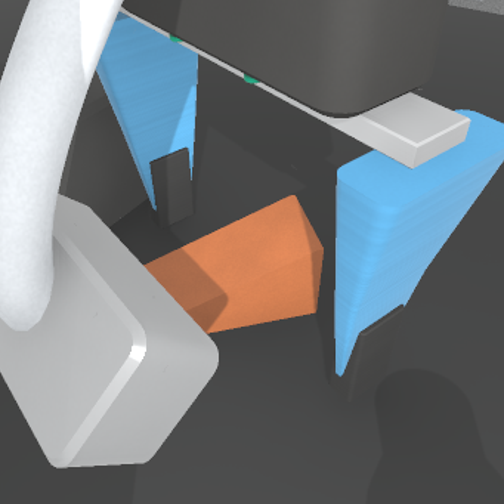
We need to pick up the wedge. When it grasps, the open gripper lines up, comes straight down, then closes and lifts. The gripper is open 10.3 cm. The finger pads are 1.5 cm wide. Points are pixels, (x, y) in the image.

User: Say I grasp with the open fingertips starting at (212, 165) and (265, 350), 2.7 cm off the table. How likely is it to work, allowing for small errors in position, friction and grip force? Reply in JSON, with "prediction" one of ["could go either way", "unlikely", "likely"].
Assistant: {"prediction": "could go either way"}
